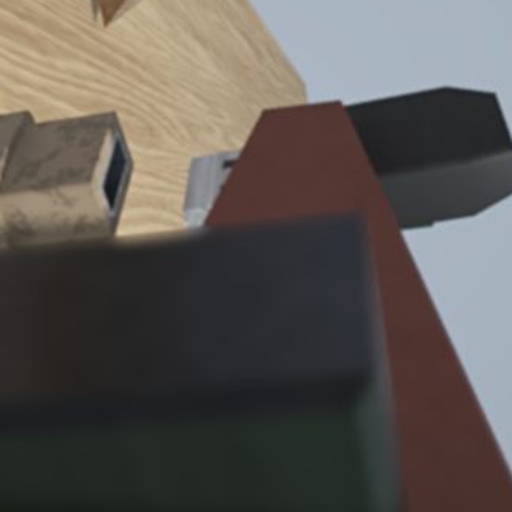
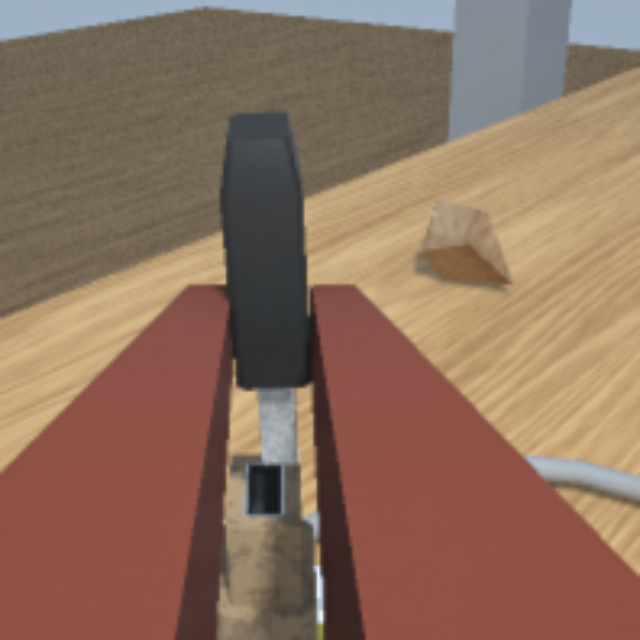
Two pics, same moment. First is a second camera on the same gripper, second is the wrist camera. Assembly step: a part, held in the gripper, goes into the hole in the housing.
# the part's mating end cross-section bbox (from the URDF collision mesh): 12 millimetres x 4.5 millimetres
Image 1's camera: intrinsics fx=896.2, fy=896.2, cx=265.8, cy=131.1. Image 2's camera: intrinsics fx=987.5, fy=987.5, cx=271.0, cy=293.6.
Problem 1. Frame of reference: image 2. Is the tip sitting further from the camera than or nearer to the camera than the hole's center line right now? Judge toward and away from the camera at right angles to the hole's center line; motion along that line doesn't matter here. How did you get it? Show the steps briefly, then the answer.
Image 2: tip at (280, 439), hole at (264, 488)
Image 1: tip at (190, 196), hole at (114, 173)
Let g be the gap along the axis, d the offset away from image 2's camera, and s the offset to the right in image 2
s ≈ 2.3 mm
In image 2 it looks 6.2 mm out along the axis: 0.82 g + 0.57 d - 0.01 s = 6.2
In image 1 it looks 4.5 mm across the axis (down is positive): -0.58 d + 0.82 s = 4.5
Solving: g = 10.7 mm, d = -4.5 mm
=> nearer

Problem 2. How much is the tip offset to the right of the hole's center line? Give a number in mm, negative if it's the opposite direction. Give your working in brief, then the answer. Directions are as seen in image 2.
Tip at (280, 439), hole at (264, 488)
Gap along the axis ≈ 10.7 mm
Pushed straight in, it lands at (282, 507)
Its miss has a component of 17.0 px to the right
Scale that way ≈ 7.31 px/mm
Offset = 17.0 / 7.31 = 2.3 mm
=> 2.3

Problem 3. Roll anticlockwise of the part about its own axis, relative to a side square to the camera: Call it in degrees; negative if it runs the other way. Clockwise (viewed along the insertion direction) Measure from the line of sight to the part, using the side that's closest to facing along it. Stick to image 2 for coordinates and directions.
-2

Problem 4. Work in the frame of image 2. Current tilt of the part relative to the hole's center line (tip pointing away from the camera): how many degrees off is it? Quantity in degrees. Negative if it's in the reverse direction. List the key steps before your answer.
If it were straight, the part would be seen about 58° from end-on
It's seen about 59° from end-on
Its tail end leans 59 - 58 = 1° further from the camera, so its tip points nearer to the camera
=> -1

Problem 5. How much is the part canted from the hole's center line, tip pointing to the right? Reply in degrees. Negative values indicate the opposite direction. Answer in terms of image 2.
2
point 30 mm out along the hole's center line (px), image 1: (331, 142)
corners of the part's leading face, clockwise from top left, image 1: (190, 157), (199, 182), (191, 238), (181, 212)
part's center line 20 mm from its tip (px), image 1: (338, 170)
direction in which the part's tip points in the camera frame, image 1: [-0.97, 0.18, 0.15]
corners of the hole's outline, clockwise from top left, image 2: (248, 464), (281, 463), (282, 515), (246, 515)
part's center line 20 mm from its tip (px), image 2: (270, 299)
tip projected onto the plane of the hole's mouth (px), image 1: (113, 207)

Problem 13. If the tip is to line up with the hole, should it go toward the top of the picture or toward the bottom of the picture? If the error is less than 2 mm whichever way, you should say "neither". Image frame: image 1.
up

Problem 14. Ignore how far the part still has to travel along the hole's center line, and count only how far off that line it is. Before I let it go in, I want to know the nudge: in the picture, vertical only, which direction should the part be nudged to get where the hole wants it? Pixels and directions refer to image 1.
Up
